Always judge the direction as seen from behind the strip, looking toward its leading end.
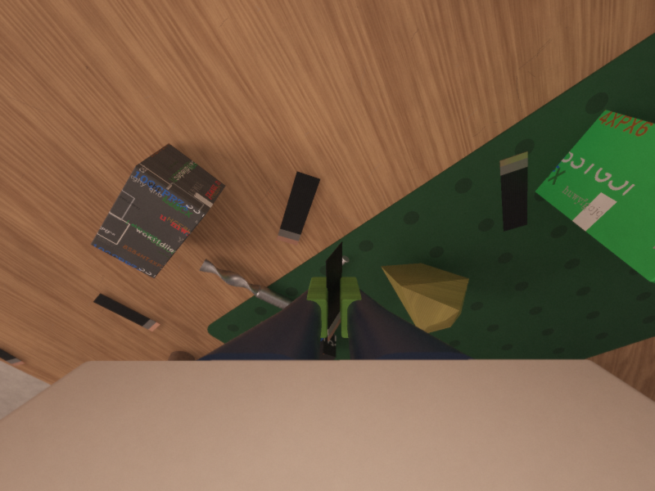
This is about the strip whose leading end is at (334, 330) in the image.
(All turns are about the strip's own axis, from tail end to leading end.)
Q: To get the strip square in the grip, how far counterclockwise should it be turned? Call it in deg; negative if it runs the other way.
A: 27
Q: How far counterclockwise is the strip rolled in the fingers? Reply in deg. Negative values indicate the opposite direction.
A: -27
